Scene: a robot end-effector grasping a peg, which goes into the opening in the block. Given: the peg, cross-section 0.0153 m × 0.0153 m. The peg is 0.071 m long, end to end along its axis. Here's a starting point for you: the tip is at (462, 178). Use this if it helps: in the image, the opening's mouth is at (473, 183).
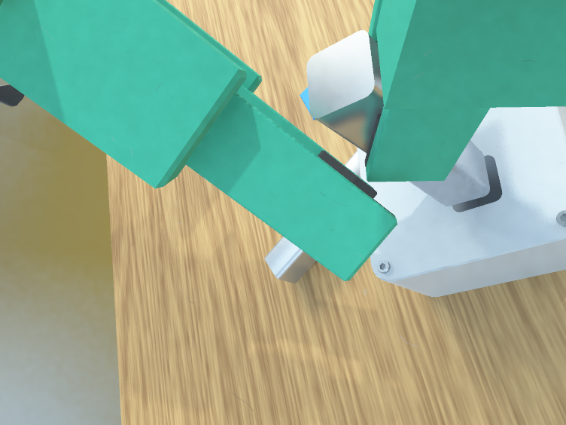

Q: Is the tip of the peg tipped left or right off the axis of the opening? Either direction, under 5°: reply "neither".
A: neither

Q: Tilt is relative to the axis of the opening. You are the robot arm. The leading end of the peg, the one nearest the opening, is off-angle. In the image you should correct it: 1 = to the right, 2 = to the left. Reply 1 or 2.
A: 1

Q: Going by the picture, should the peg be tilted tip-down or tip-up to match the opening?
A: tip-down
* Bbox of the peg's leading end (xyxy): [435, 148, 491, 208]
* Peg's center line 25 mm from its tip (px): (429, 151)
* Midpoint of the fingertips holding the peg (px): (399, 130)
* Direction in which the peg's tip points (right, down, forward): [0.60, 0.20, 0.77]
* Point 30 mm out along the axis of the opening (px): (433, 149)
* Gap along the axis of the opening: 7 mm
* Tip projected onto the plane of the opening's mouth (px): (470, 185)
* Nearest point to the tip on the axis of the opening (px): (465, 177)
